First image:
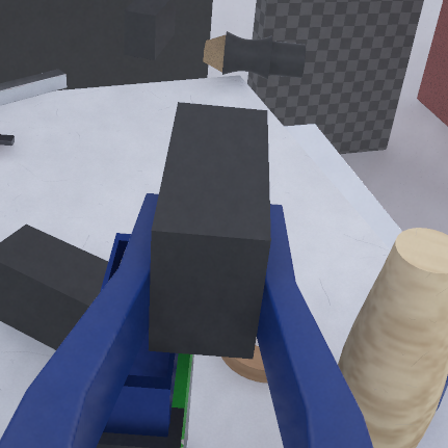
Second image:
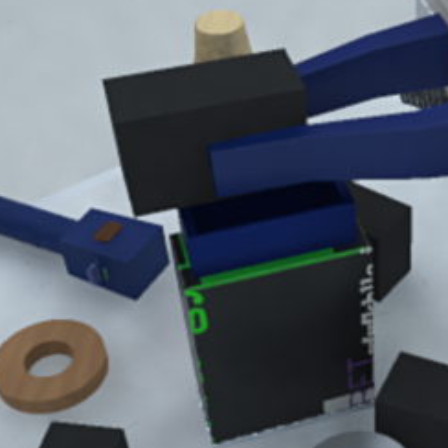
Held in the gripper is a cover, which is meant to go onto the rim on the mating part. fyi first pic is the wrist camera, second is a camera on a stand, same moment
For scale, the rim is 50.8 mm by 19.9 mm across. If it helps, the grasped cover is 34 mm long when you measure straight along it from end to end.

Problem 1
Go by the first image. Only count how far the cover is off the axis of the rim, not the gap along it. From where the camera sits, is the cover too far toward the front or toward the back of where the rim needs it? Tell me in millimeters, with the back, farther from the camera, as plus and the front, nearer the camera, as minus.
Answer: +10.4 mm

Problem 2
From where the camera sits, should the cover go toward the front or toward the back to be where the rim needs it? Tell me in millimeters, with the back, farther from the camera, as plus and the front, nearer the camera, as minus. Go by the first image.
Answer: -10.4 mm

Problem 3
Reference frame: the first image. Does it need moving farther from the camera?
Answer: No.

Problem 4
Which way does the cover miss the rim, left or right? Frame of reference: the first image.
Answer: right
